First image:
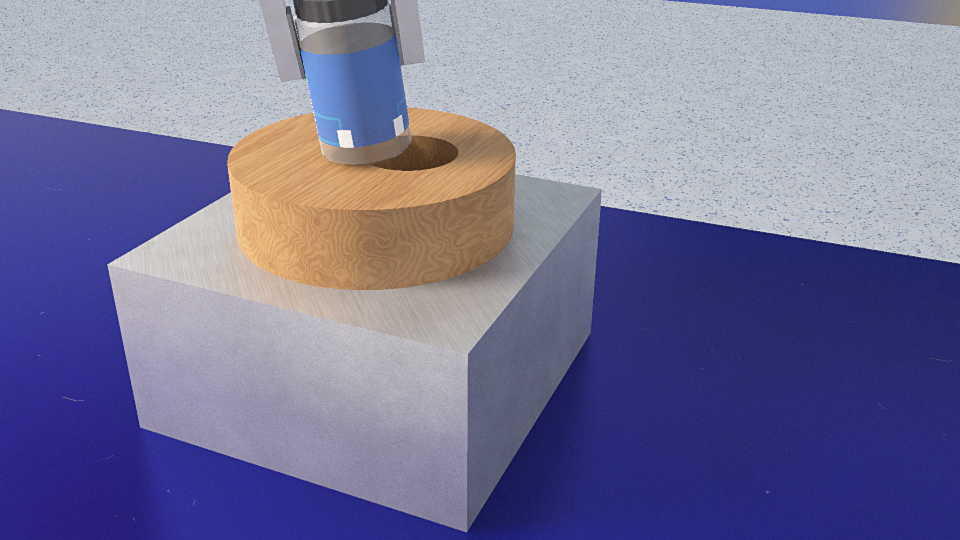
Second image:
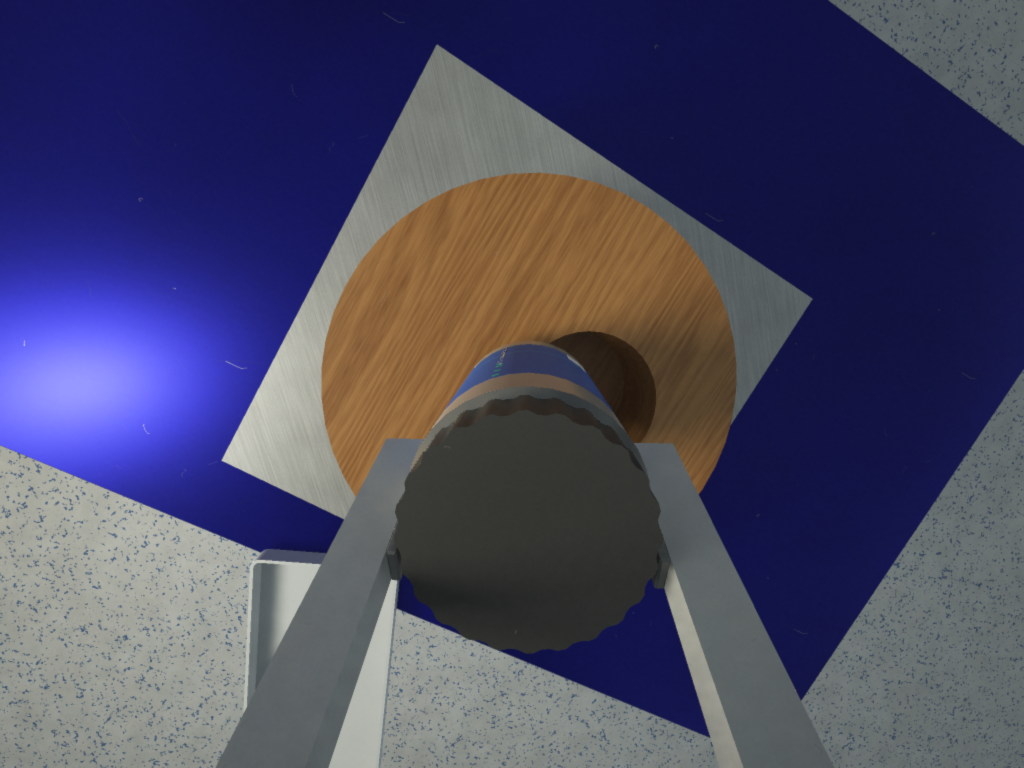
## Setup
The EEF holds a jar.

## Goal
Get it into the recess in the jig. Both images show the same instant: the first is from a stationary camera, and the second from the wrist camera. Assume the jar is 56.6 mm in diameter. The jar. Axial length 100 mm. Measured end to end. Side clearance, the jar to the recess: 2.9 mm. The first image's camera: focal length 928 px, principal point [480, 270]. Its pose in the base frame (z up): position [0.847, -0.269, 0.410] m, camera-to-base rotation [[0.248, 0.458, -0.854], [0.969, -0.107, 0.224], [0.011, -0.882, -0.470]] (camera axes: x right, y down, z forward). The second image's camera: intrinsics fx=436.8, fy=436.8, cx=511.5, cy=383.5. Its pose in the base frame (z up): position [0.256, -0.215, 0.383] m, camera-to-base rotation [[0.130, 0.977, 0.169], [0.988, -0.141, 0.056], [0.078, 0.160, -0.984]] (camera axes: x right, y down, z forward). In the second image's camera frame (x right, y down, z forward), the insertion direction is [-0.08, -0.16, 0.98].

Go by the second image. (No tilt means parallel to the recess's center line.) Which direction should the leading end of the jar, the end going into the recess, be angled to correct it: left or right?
left
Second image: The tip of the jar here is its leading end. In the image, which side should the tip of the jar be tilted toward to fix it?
Left
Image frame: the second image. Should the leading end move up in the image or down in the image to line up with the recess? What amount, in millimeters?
Up, 0.4 mm
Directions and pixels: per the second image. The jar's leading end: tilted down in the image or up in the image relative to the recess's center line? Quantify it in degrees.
Up, 3 degrees
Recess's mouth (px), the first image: [409, 152]
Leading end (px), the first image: [367, 147]
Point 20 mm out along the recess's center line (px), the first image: [408, 122]
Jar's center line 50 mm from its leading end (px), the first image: [353, 70]
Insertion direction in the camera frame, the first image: [-0.01, 0.88, 0.47]
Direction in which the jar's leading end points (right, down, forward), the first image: [0.10, 0.84, 0.53]
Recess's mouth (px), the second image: [587, 402]
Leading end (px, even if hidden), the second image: [528, 406]
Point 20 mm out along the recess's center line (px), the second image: [599, 413]
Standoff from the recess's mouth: 4.5 mm
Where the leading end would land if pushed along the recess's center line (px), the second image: [527, 404]
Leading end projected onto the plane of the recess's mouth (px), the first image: [367, 153]
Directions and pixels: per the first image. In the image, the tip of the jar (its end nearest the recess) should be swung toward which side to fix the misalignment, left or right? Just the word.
left
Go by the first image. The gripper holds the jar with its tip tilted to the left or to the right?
The tip is tilted to the right.
